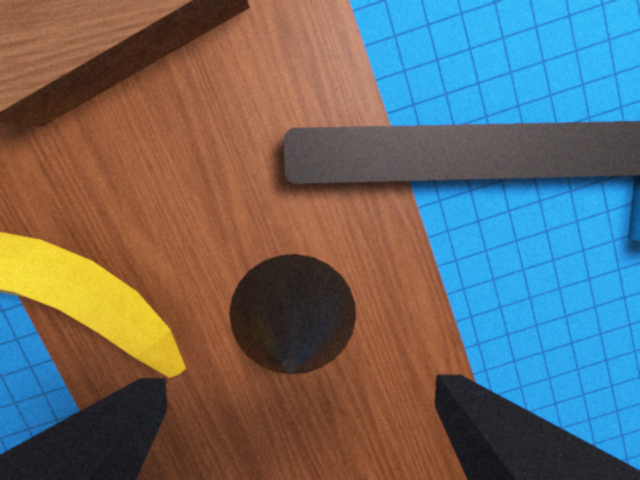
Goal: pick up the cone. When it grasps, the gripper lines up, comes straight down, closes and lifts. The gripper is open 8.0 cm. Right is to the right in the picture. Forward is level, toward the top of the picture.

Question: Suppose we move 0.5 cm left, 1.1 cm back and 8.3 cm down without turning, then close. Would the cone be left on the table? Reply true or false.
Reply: true
